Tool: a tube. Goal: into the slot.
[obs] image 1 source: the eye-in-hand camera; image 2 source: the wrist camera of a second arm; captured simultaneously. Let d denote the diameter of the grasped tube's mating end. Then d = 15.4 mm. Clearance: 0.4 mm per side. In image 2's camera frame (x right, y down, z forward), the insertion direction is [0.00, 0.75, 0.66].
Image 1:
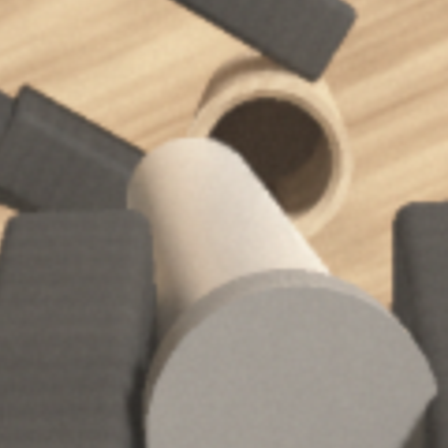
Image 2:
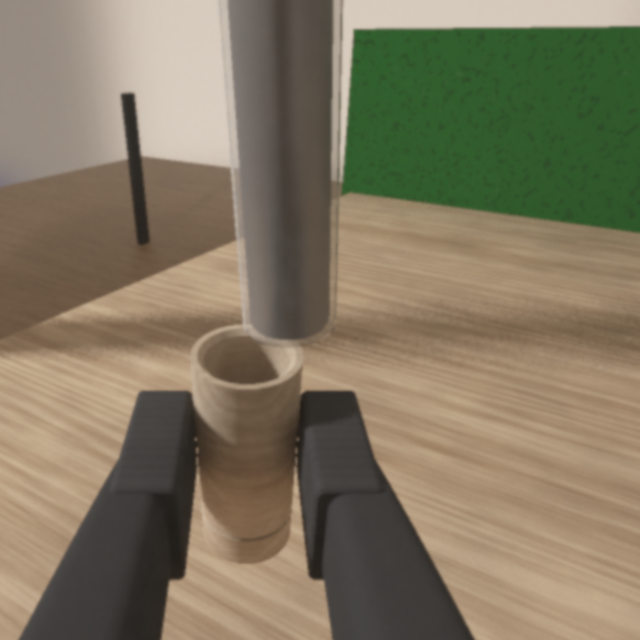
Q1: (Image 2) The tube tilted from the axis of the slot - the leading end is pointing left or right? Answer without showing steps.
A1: right
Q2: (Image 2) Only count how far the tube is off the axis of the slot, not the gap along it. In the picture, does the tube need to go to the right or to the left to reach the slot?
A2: It needs to go to the left.
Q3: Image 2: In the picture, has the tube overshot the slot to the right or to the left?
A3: It has overshot to the right.
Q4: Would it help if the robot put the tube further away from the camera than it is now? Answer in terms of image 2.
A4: Yes
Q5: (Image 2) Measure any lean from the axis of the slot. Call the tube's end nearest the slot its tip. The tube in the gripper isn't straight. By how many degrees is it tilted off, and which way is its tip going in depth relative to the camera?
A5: 5°, tip toward the camera
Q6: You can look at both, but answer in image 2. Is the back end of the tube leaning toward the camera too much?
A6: No
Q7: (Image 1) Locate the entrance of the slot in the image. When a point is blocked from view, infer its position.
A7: (267,164)
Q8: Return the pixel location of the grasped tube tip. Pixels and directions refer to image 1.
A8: (191,201)
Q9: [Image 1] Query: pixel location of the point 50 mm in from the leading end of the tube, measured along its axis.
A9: (233,293)
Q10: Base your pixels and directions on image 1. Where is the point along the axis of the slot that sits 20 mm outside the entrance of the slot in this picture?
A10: (267,190)
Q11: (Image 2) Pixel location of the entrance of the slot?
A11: (246,354)
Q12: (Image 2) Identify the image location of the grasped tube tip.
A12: (290,328)
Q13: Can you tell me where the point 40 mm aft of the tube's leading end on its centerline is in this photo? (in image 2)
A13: (281,43)
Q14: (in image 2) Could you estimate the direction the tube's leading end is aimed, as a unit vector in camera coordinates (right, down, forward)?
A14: [0.07, 0.81, 0.59]
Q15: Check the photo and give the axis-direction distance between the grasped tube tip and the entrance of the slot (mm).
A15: 9.4 mm
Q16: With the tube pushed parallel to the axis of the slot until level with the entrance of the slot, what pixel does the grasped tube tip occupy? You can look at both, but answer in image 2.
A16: (287,373)
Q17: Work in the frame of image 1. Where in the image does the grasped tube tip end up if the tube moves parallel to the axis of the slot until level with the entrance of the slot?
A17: (195,188)
